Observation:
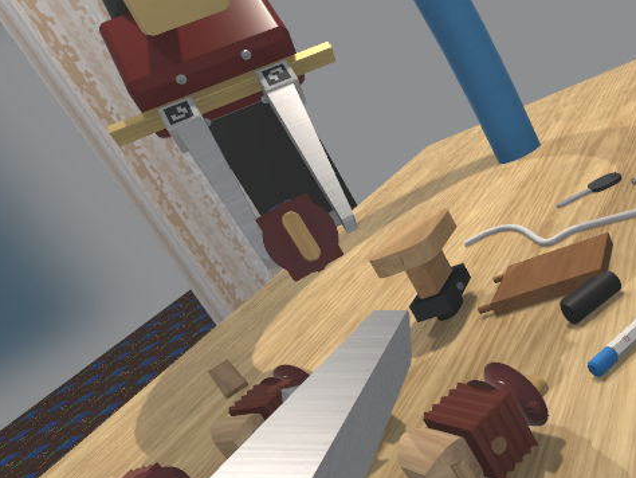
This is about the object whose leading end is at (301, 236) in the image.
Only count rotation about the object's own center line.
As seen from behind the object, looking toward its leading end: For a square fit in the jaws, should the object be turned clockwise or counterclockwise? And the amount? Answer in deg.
Counterclockwise, 4°
